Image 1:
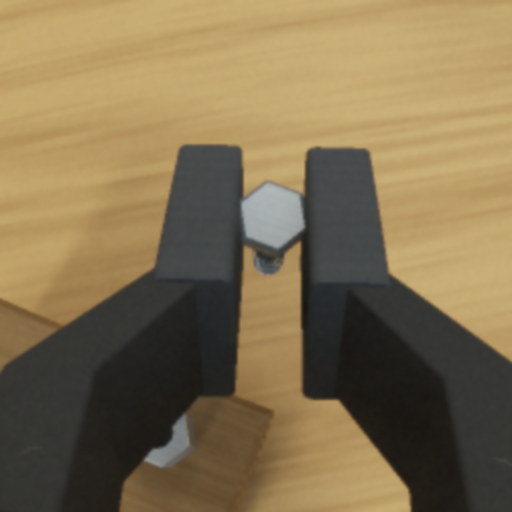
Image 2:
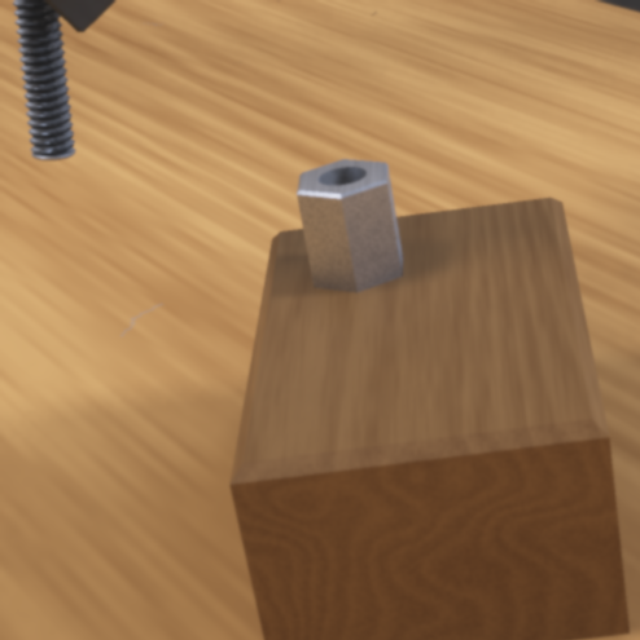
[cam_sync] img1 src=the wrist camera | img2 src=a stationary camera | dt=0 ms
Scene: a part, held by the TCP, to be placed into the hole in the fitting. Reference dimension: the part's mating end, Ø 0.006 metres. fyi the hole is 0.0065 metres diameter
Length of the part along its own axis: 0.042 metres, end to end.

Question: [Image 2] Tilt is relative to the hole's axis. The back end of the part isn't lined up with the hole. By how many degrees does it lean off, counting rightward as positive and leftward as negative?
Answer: +7°
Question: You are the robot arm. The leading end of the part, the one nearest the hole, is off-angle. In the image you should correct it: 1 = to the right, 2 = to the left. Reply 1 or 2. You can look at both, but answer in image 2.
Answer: 1
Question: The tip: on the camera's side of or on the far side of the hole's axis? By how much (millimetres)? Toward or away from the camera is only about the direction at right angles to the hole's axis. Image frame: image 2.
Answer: Far side, 14.7 mm
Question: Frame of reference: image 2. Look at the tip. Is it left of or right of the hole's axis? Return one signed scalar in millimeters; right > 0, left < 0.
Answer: -36.6
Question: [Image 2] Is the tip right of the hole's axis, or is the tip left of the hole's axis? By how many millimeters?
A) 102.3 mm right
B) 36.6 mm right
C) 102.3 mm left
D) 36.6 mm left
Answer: D
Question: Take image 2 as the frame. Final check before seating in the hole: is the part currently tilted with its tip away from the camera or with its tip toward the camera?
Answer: It is tilted with its tip 2° toward the camera.
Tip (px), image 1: (268, 260)
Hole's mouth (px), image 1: (156, 432)
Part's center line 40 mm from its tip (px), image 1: (272, 217)
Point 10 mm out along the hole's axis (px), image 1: (148, 429)
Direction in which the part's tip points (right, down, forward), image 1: [0.00, 0.15, 0.99]
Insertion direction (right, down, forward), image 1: [0.02, 0.27, 0.96]
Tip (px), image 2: (53, 155)
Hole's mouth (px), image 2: (342, 176)
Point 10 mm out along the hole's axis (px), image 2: (330, 104)
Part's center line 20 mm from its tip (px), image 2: (36, 6)
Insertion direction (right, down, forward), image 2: [0.11, 0.87, 0.47]
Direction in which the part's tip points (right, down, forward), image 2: [0.00, 0.91, 0.42]
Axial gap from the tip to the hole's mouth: 5.1 mm
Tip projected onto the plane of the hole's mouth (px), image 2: (62, 190)
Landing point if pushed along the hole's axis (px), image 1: (268, 267)
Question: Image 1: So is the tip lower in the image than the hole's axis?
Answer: No
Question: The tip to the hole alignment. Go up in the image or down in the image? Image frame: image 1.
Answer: Down
